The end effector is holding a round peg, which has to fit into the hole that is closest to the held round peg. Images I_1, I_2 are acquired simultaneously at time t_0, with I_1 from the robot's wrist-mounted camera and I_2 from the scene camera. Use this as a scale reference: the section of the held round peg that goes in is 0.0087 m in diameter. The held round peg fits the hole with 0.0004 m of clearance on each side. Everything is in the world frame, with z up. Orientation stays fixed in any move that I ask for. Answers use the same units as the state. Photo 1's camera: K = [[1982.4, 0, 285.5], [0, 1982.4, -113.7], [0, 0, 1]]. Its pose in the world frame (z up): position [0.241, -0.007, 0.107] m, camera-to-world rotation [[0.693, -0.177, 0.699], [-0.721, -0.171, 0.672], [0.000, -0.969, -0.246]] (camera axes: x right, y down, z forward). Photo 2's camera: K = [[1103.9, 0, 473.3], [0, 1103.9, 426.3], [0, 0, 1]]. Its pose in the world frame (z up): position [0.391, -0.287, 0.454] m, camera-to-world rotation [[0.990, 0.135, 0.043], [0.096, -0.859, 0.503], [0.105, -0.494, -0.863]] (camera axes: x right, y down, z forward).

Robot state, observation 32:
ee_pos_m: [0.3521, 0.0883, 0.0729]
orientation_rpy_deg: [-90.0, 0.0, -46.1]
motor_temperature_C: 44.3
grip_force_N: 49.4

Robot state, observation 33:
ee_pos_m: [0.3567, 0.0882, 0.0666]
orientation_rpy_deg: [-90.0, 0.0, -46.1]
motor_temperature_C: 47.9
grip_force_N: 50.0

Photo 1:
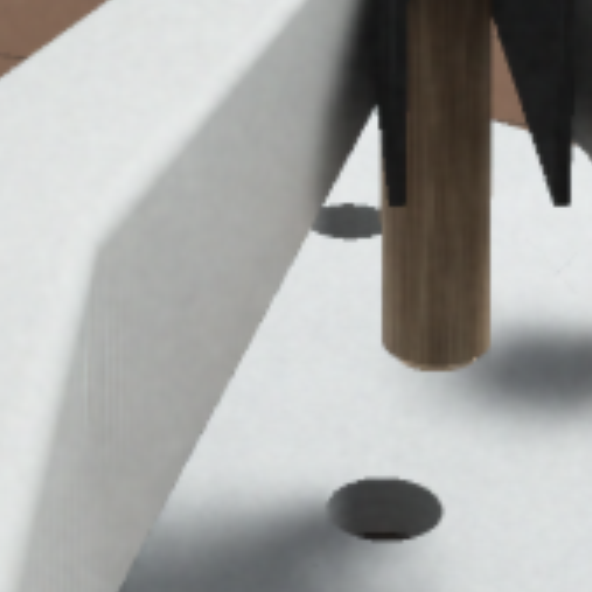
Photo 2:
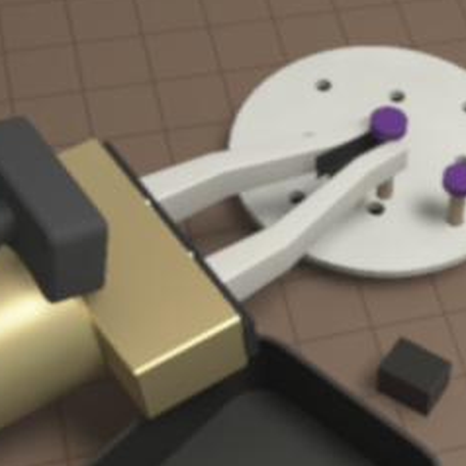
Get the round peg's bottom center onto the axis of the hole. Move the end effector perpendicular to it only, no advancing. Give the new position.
[0.3528, 0.0901, 0.0666]
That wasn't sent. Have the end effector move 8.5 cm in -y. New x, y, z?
[0.3567, 0.0032, 0.0666]
